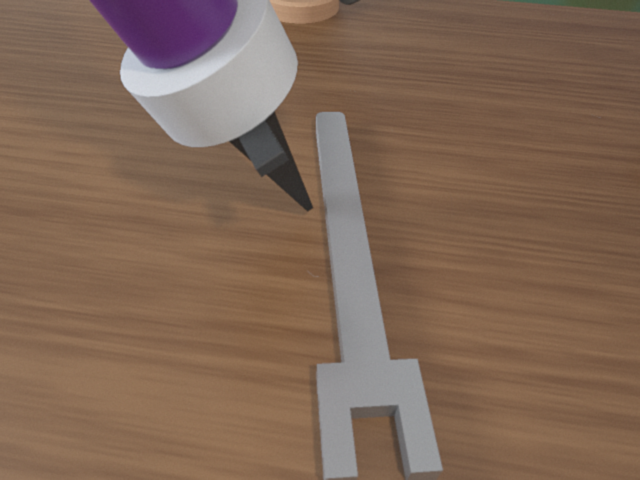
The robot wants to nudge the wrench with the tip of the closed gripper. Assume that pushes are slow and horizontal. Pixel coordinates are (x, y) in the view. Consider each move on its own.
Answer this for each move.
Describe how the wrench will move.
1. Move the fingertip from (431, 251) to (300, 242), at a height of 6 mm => It slides, and turns counterclockwise by about 20° (seen from above).
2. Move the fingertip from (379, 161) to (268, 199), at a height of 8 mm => It slides, and turns counterclockwise by about 25° (seen from above).
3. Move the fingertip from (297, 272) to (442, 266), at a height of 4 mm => It slides, and turns counterclockwise by about 25° (seen from above).
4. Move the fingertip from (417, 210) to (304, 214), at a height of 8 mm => It slides, and turns counterclockwise by about 20° (seen from above).
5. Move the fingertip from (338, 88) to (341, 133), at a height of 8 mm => It slides along with almost no turn.
